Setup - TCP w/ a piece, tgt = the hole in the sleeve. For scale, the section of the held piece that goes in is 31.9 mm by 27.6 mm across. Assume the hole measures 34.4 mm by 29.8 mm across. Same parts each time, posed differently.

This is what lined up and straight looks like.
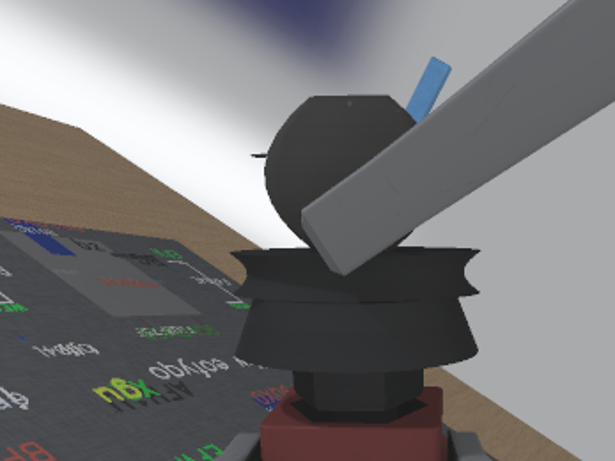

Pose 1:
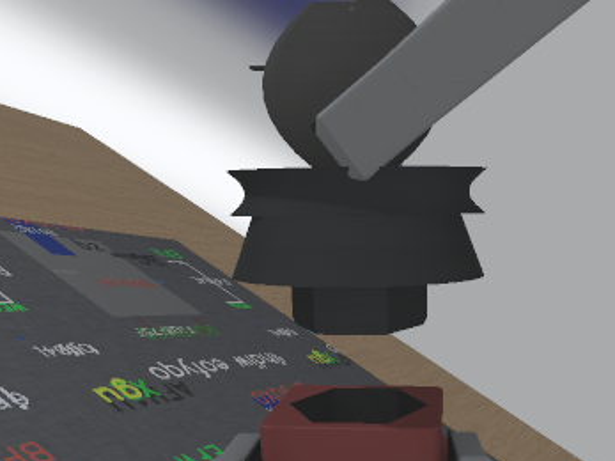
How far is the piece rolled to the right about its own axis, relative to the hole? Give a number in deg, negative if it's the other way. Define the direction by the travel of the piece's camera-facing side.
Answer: 0

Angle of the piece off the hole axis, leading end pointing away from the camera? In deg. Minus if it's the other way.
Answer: 0

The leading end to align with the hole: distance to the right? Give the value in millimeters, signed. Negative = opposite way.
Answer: -0.8
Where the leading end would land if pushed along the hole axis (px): [361, 404]

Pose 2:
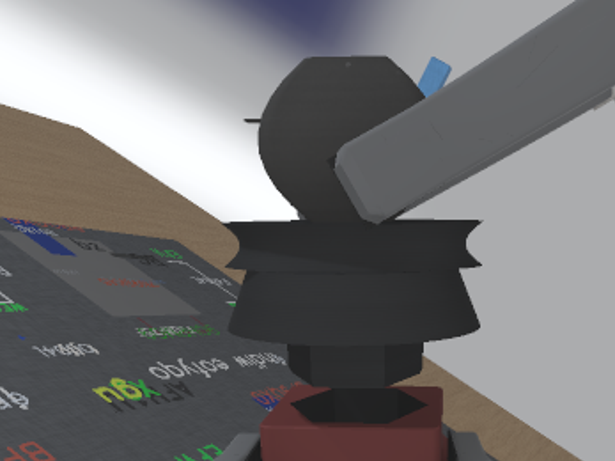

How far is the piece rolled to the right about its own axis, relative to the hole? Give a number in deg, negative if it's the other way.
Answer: 1

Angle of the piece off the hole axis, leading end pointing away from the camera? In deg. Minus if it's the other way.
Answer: 0

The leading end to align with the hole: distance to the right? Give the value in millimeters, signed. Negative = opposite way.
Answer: 0.5
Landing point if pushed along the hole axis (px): [356, 408]

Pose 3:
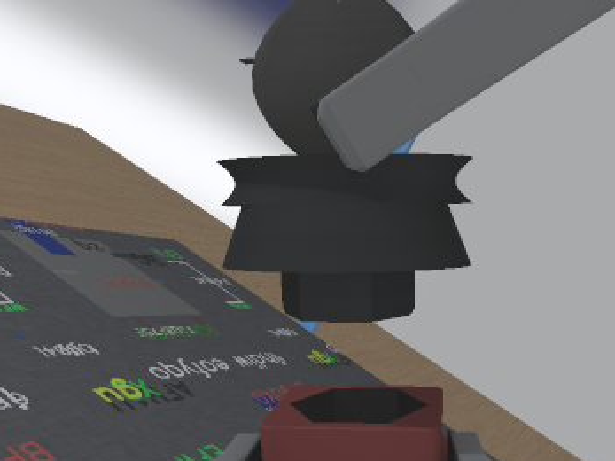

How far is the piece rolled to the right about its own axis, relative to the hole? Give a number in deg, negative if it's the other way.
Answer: -2

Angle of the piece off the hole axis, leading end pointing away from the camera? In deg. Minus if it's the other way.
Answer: -2

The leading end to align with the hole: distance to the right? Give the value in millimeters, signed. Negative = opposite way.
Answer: 1.9
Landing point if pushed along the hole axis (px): [350, 402]

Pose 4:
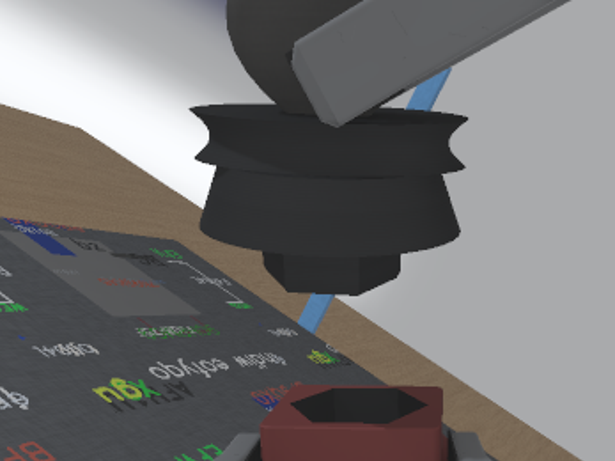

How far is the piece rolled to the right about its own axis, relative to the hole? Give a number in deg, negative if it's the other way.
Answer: 1

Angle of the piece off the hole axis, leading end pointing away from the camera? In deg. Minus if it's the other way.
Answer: 13

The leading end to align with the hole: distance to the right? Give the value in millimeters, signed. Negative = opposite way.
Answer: 5.3
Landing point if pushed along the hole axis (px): [336, 404]

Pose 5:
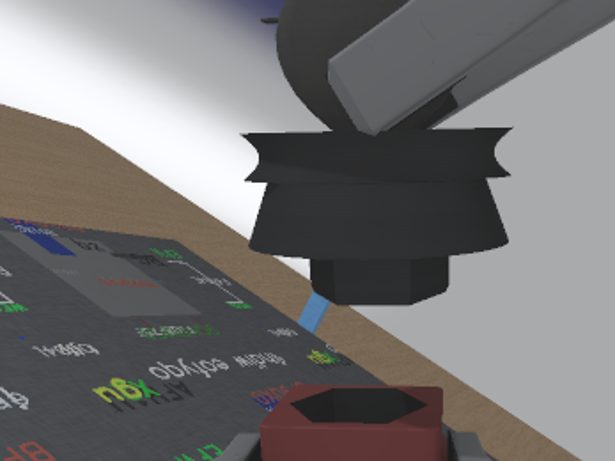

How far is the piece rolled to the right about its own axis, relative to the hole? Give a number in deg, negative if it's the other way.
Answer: 0

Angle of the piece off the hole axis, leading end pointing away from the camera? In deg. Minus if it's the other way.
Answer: 5

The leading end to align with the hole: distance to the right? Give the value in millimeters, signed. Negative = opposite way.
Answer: -5.6
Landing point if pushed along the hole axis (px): [381, 406]

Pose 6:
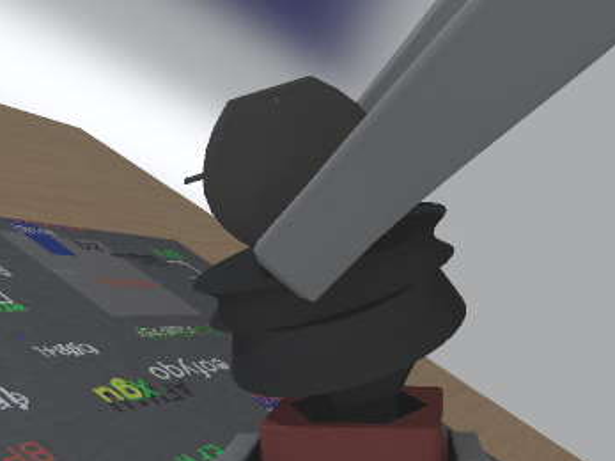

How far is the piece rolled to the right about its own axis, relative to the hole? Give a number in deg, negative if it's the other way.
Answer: 14

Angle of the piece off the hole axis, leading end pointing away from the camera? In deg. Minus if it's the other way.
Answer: 17

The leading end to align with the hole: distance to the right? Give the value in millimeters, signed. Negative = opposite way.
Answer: -0.7
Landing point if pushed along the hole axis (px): [361, 400]
